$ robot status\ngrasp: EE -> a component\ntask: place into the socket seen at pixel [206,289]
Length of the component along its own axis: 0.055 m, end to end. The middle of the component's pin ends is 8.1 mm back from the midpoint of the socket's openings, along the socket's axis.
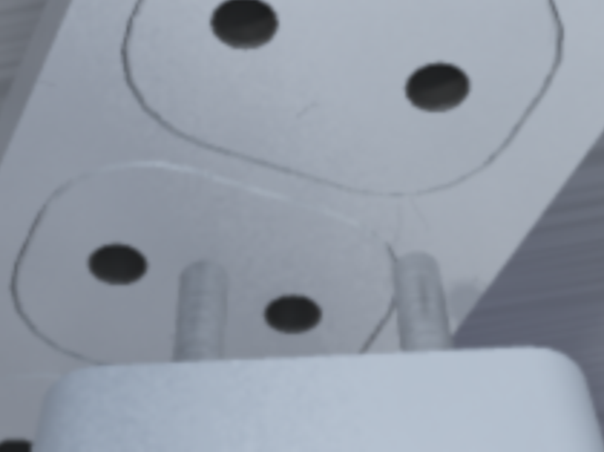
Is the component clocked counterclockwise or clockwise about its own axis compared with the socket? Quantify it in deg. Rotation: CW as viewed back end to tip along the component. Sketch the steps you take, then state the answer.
Across its tip, its midline runs from (181, 276) to (438, 265)
Matched to the socket, that would run from (190, 232) to (425, 307)
So it's rolled about 25° counterclockwise
So: 25 degrees counterclockwise
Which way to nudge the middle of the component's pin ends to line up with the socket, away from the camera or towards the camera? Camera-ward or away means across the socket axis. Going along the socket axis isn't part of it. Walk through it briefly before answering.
Tip at (309, 270), socket at (206, 289)
Gap along the axis ≈ 8.1 mm
Pushed straight in, it lands at (308, 200)
Its miss has a component of 91.7 px towards the camera
Scale that way ≈ 7.11 px/mm
Offset = 91.7 / 7.11 = 12.9 mm
So: away
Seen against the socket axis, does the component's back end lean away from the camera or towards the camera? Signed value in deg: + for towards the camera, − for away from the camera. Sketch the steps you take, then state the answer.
If it were straight, the component would be seen about 51° from end-on
It's seen about 45° from end-on
Its back end leans 51 - 45 = 6° towards the camera, so its tip points away from the camera
So: +6
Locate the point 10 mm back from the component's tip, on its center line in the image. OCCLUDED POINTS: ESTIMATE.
(313, 364)
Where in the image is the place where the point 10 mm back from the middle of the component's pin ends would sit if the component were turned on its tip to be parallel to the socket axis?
(311, 373)
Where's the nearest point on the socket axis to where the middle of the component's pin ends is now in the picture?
(201, 363)
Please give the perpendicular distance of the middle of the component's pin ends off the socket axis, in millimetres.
16.2
